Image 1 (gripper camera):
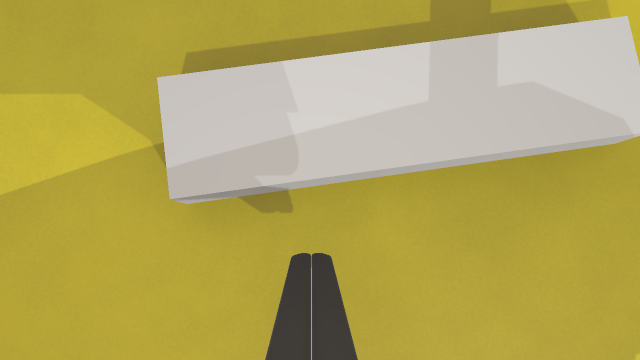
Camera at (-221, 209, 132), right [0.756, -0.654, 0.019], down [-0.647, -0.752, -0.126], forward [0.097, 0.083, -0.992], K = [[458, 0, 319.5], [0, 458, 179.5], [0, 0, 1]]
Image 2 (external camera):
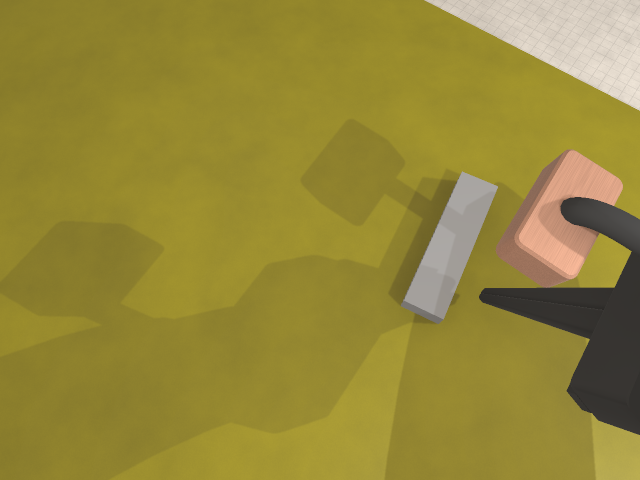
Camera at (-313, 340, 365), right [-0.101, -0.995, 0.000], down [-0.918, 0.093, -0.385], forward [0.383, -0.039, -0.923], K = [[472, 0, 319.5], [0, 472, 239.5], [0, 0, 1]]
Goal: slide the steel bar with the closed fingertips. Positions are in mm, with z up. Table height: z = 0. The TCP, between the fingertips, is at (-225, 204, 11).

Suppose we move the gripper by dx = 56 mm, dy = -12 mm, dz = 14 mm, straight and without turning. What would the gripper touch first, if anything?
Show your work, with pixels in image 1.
Path of the gripper's tip: (311, 261) to (523, 148)
Height above the table: 11 mm to 25 mm
Nothing is in the way.
Answer: Nothing

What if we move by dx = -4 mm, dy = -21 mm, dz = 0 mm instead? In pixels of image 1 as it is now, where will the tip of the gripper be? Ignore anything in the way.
(353, 337)

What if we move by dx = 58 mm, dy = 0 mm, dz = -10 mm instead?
(461, 127)
